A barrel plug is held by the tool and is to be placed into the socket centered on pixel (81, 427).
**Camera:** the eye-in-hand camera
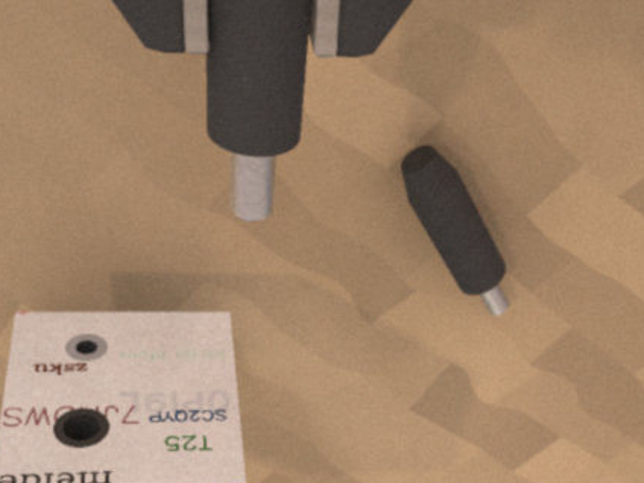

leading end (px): (251, 213)
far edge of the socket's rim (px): (81, 414)
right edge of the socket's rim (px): (100, 426)
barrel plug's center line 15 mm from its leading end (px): (255, 99)
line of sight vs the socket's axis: 44.0°
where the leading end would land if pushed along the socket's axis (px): (243, 438)

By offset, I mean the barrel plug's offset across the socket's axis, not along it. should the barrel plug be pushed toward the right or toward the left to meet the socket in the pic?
toward the left

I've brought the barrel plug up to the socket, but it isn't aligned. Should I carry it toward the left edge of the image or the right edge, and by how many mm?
The left edge, 25.5 mm

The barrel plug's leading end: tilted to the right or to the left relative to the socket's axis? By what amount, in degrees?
0.0°
